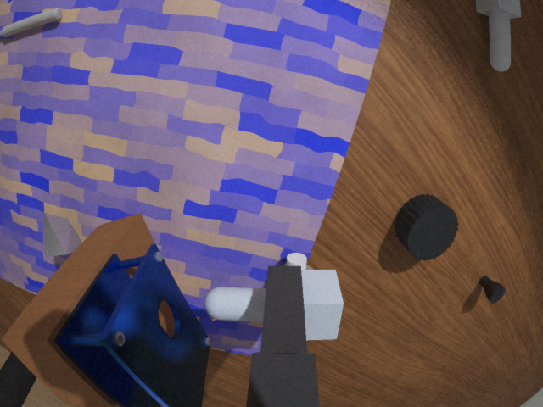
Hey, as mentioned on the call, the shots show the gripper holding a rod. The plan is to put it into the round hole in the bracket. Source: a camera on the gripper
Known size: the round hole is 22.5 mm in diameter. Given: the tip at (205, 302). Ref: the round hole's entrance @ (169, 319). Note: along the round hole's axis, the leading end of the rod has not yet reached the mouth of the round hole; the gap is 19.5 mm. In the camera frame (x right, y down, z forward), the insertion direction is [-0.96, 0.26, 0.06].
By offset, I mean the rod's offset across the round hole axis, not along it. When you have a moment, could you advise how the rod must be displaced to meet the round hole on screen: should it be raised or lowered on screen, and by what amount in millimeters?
Lowered, 5.8 mm
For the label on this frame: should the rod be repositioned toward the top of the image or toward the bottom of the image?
Bottom
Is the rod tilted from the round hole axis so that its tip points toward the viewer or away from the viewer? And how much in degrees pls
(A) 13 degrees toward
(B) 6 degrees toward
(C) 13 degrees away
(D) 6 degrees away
B
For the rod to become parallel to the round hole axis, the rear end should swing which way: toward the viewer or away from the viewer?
Toward
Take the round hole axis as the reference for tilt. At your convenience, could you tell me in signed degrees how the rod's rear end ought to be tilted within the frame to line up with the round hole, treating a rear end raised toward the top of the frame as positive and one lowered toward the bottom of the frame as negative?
+14°
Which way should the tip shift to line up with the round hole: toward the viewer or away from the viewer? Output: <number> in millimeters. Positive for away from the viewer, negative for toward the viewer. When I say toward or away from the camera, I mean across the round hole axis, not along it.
-6.7
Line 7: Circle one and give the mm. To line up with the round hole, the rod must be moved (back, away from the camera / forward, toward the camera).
Forward, toward the camera, 6.7 mm
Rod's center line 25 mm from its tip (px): (251, 304)
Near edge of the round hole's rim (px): (159, 321)
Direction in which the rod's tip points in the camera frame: [-1.00, 0.00, 0.05]
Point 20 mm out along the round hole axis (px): (203, 313)
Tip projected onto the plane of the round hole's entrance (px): (173, 307)
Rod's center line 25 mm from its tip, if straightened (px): (249, 293)
